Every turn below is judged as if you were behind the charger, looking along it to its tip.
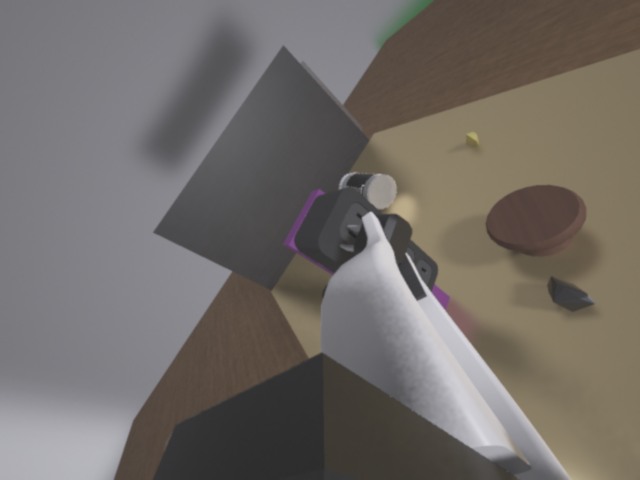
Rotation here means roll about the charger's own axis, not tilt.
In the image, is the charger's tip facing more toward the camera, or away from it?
Away
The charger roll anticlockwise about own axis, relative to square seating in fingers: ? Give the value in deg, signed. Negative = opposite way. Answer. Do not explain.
14.7
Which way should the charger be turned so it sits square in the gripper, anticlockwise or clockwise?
Clockwise
